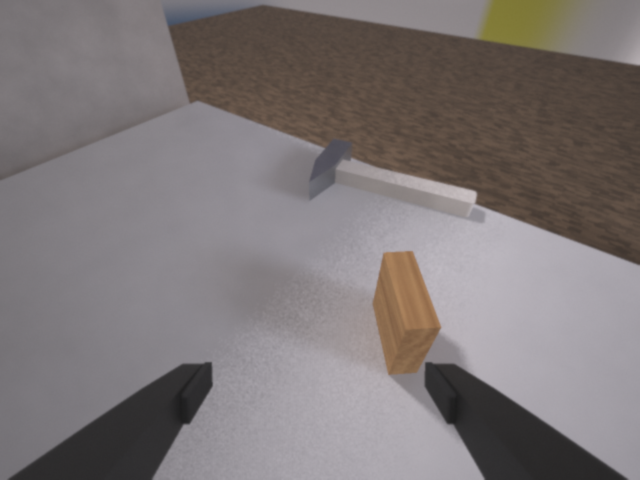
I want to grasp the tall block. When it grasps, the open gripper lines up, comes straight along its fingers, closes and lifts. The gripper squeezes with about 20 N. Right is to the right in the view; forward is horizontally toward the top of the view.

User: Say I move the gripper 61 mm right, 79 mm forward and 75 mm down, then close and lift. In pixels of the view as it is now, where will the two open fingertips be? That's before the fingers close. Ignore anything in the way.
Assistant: (356, 299) and (460, 299)

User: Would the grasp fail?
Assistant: No

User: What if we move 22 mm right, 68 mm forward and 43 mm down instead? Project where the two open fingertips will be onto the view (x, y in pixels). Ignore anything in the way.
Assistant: (295, 284) and (417, 284)

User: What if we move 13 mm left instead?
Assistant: (173, 373) and (385, 373)
